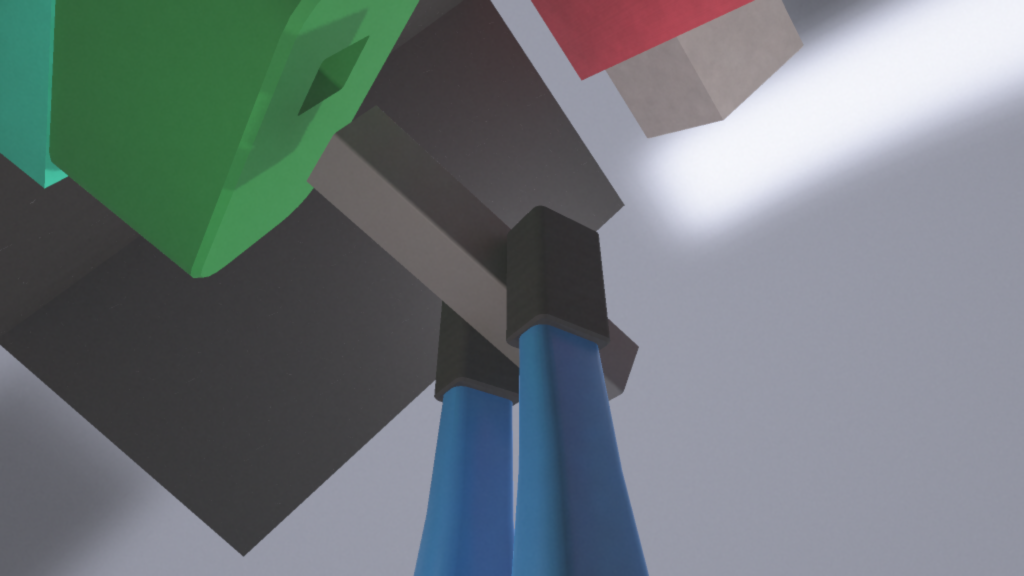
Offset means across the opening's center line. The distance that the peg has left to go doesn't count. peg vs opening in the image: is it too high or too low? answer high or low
low
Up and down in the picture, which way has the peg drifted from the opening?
Down
